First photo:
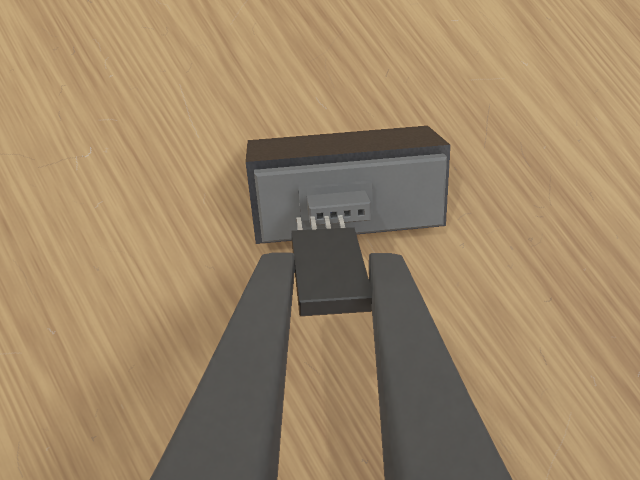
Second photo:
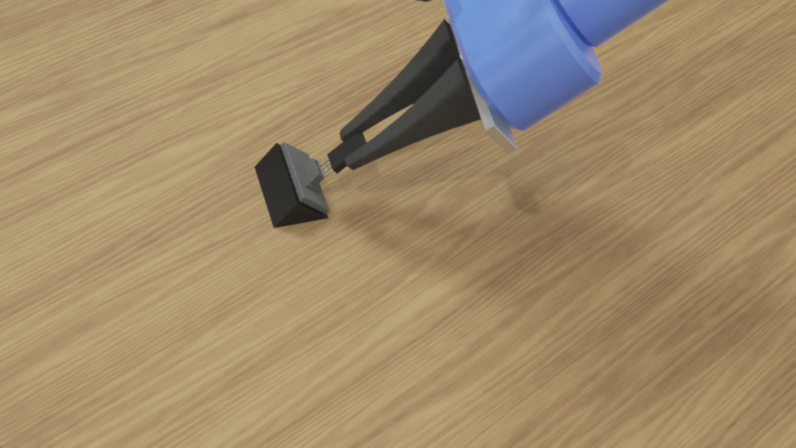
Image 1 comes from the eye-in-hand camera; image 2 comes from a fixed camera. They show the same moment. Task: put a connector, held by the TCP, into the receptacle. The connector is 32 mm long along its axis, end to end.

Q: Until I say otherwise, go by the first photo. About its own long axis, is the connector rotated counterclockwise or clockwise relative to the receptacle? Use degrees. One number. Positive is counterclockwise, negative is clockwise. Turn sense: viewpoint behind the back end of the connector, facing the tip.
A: -3

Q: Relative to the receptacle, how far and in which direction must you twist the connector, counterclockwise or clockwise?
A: Twist it 3° counterclockwise.

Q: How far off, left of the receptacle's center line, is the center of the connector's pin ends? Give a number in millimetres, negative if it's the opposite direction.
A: 5

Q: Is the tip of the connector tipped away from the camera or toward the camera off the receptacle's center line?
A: toward

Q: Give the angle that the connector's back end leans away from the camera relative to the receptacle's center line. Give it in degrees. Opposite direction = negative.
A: 10
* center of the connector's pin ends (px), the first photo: (319, 218)
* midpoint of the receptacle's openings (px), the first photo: (340, 214)
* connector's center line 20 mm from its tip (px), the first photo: (329, 268)
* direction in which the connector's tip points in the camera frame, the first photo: [-0.11, -0.60, 0.80]
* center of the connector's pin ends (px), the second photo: (322, 171)
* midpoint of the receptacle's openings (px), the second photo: (318, 167)
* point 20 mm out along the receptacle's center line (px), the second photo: (340, 144)
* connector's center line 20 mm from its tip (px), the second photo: (348, 151)
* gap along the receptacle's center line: 1 mm
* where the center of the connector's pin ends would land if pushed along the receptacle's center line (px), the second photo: (320, 173)
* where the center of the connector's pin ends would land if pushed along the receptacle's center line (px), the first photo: (318, 215)

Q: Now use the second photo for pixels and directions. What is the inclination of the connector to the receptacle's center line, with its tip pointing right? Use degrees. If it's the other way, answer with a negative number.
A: -8
